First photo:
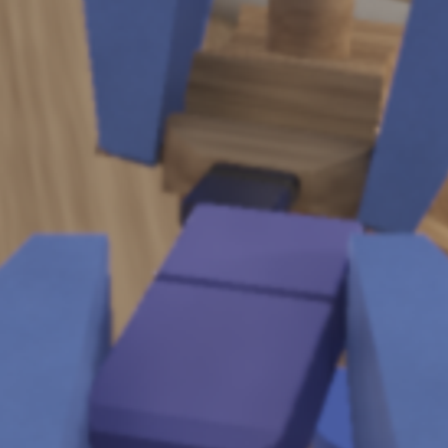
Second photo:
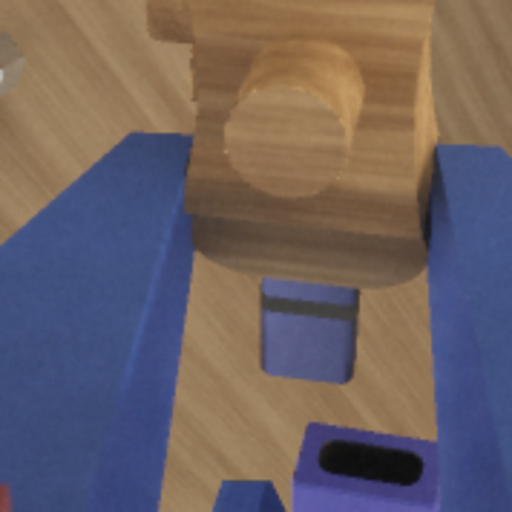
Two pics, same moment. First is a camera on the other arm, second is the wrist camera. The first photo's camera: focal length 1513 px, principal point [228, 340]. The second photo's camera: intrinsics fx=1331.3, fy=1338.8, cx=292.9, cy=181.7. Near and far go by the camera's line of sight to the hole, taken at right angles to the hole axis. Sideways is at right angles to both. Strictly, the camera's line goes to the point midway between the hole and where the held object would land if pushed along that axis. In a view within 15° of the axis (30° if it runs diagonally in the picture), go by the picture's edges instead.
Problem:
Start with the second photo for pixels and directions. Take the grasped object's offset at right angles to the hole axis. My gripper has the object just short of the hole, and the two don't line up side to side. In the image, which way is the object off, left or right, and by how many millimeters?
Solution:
Left, 8 mm
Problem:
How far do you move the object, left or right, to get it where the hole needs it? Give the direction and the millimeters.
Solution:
8 mm right
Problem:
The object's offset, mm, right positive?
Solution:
-8 mm
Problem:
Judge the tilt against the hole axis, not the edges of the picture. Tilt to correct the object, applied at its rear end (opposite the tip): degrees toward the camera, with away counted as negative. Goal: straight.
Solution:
7.4°
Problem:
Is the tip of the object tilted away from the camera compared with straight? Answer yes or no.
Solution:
no
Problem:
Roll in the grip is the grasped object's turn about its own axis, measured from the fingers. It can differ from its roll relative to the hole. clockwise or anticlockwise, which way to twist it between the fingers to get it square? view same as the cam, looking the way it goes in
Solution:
anticlockwise
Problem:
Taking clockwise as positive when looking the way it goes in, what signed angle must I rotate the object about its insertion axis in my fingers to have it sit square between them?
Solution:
-7.6°
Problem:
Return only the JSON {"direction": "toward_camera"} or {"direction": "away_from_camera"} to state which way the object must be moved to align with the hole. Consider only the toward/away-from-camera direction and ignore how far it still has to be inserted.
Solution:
{"direction": "toward_camera"}
